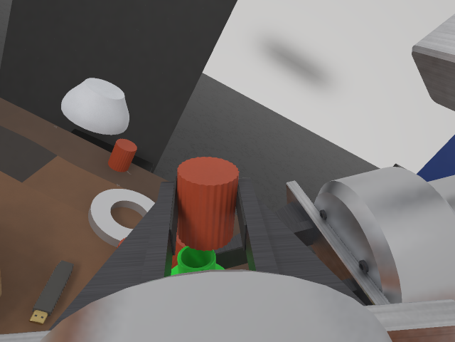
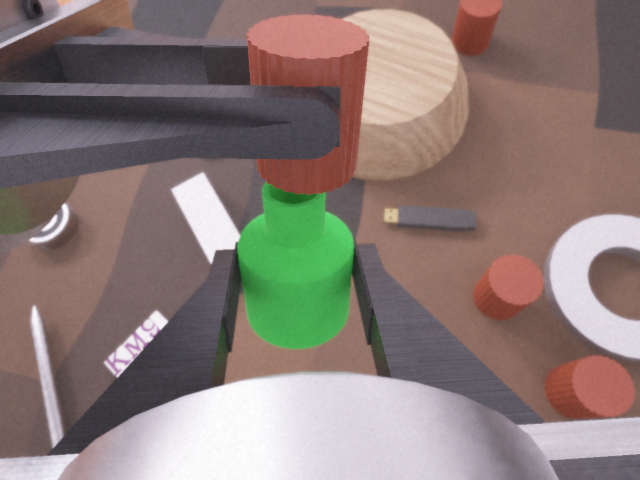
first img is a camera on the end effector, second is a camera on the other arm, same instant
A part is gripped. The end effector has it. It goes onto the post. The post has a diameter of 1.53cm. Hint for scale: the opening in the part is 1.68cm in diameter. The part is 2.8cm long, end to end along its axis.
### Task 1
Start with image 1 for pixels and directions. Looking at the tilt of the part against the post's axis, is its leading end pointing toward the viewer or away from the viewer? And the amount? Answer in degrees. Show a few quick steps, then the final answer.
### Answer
If it were straight, the part would be seen about 50° from end-on
It's seen about 52° from end-on
Its back end leans 52 - 50 = 2° away from the viewer, so its leading end points toward the viewer
So: 2° toward
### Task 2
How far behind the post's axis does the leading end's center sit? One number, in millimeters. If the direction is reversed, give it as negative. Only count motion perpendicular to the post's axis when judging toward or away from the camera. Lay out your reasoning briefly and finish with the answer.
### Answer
Image 1: leading end at (205, 232), post at (196, 256)
Image 2: leading end at (306, 164), post at (293, 188)
Let g be the gap along the axis, d the offset away from image 1's camera, and s the offset to the right in image 1
s ≈ 3.6 mm
In image 1 it looks 9.1 mm out along the axis: 0.72 g + 0.69 d - 0.01 s = 9.1
In image 2 it looks 3.1 mm across the axis (right is positive): 0.99 d - 0.14 s = 3.1
Solving: g = 9.2 mm, d = 3.6 mm
So: 3.6
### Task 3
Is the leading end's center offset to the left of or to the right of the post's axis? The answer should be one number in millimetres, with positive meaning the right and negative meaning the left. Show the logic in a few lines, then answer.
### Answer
Leading end at (205, 232), post at (196, 256)
Gap along the axis ≈ 9.2 mm
Pushed straight on, it lands at (205, 249)
Its miss has a component of 8.9 px to the right
Scale that way ≈ 2.48 px/mm
Offset = 8.9 / 2.48 = 3.6 mm
So: 3.6
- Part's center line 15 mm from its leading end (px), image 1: (206, 200)
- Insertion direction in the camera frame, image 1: [-0.03, 0.87, 0.49]
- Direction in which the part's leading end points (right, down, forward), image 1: [-0.07, 0.88, 0.46]
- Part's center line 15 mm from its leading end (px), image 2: (307, 100)
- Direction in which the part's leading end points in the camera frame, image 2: [-0.03, 0.72, 0.69]
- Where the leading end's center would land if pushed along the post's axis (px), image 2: (307, 197)
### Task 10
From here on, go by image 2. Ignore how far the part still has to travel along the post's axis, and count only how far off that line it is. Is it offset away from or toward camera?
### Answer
Toward
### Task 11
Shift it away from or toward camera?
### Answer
Away
